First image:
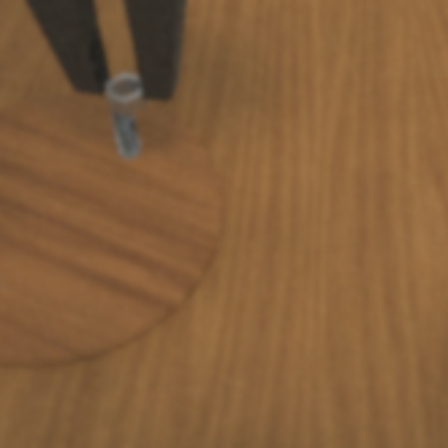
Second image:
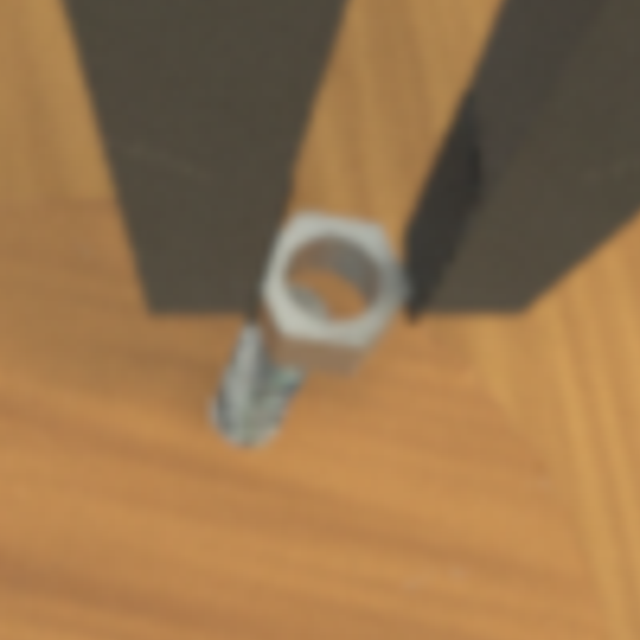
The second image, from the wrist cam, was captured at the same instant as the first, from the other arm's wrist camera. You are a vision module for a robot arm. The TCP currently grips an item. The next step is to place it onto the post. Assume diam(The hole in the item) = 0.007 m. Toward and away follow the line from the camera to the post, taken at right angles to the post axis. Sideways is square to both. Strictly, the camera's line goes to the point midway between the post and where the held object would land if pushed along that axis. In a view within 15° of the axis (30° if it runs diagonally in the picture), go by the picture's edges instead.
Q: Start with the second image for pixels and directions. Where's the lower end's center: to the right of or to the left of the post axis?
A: right
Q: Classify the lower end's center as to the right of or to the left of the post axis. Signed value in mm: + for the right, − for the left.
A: 1.8
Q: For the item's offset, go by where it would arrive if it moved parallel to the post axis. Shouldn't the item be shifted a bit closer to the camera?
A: Yes
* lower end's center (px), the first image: (128, 102)
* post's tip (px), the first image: (121, 102)
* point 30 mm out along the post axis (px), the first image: (105, 12)
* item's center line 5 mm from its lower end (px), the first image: (125, 87)
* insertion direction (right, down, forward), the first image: [0.07, 0.74, 0.67]
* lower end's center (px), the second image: (319, 313)
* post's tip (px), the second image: (290, 317)
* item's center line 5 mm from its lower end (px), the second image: (331, 279)
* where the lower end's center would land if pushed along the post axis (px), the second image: (317, 316)
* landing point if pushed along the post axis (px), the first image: (128, 103)
